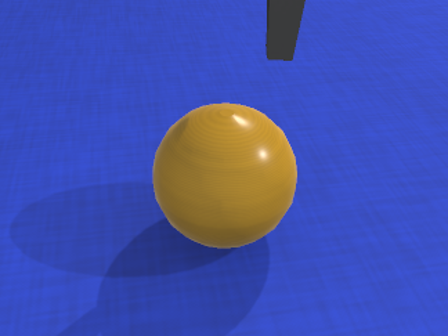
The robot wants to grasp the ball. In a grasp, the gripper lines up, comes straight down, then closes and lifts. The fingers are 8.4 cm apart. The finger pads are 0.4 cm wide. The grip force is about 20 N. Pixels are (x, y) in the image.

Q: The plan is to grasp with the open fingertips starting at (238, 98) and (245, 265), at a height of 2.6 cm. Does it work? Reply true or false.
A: true
